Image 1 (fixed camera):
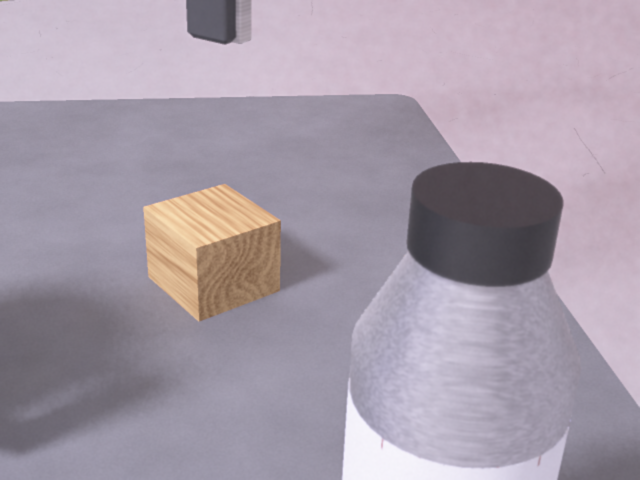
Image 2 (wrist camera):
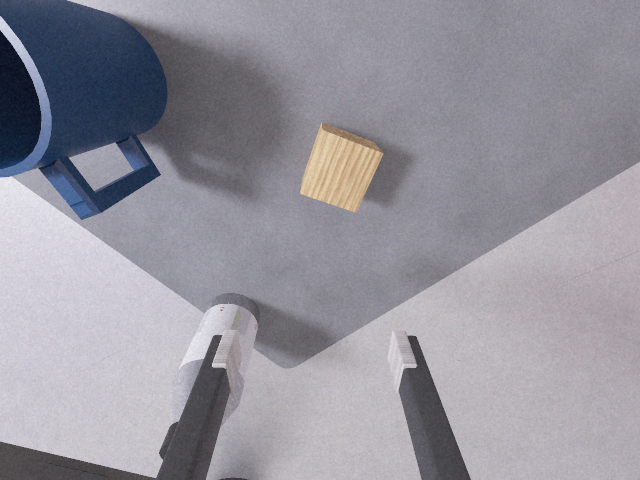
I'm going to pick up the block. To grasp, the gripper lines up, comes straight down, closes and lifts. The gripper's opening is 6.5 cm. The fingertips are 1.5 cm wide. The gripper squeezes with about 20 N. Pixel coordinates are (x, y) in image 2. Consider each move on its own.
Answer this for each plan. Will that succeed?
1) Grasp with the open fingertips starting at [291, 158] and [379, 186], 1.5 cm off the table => Yes.
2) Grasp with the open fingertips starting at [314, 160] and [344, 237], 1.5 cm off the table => No.
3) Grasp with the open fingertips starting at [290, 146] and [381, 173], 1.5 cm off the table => Yes.
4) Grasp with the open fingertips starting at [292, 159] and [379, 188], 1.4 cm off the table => Yes.
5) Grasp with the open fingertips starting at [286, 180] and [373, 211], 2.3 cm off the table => Yes.
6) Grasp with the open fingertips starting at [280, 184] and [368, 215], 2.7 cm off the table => Yes.
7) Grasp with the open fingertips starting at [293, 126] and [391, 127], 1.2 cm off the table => No.
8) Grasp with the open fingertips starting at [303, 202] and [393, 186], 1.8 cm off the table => No.
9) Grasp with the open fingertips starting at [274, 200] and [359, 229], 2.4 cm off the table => No.
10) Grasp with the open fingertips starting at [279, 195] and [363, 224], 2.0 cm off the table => No.
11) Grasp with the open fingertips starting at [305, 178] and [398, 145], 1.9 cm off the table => No.
